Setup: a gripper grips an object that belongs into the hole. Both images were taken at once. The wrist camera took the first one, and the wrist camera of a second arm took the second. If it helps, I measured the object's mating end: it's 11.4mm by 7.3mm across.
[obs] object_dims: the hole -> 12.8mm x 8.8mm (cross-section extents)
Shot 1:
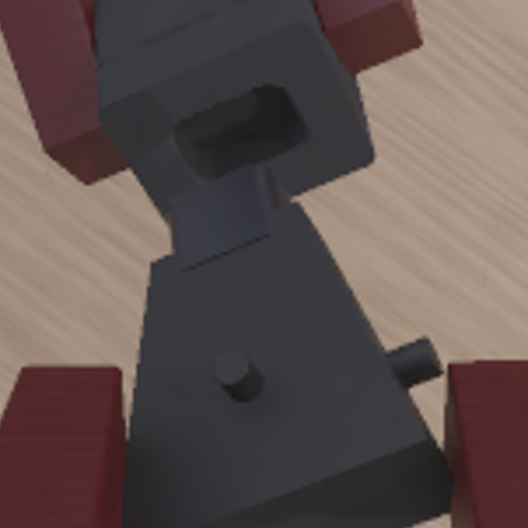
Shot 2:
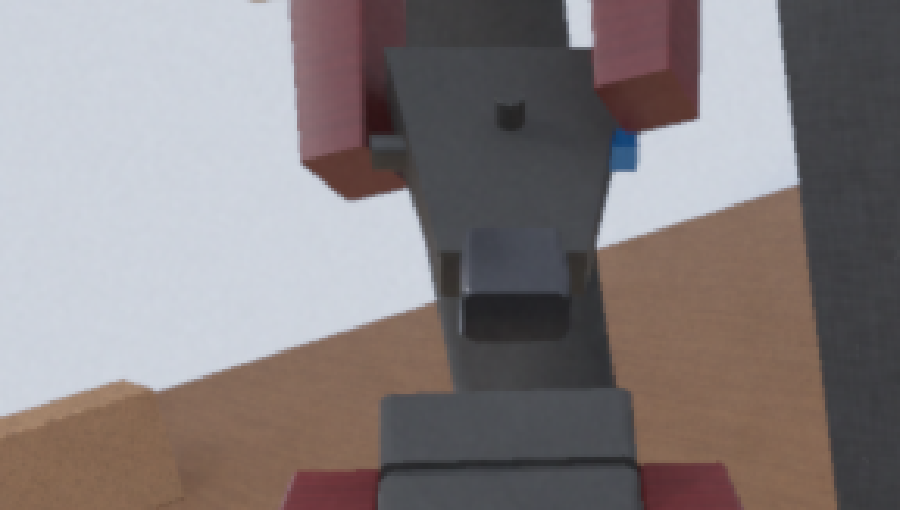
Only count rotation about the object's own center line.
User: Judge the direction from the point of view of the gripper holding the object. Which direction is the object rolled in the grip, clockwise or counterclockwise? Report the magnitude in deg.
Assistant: counterclockwise, 23°
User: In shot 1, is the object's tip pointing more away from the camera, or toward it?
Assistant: away
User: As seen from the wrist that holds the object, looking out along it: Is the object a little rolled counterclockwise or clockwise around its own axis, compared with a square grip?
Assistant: counterclockwise
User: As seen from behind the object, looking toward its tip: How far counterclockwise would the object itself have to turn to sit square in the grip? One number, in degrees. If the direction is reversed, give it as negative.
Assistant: -23
